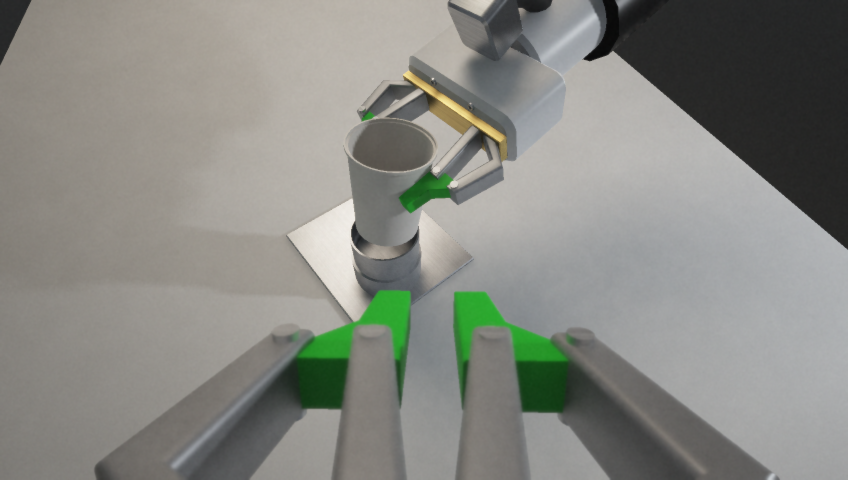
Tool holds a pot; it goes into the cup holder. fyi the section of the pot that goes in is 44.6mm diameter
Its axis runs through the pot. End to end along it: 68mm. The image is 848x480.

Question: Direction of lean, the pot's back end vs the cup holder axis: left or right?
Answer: right
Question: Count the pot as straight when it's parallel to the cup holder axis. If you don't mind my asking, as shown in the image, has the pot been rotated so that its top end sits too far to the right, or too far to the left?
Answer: Its top end sits 6° too far to the right.
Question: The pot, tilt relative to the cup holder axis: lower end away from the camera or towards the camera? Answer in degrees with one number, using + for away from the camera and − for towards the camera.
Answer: -6
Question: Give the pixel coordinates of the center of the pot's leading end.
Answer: (387, 223)
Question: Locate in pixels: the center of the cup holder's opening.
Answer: (384, 231)
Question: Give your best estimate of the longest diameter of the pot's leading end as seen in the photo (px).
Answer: 62
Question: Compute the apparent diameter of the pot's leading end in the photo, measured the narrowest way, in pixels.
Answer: 44
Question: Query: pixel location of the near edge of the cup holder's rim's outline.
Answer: (386, 259)
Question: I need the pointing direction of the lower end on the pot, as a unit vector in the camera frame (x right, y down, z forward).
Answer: [-0.11, 0.66, 0.74]
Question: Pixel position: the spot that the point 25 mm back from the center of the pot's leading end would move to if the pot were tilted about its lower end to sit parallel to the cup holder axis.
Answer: (385, 200)
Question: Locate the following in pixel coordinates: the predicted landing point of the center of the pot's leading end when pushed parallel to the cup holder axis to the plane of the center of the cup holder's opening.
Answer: (387, 229)
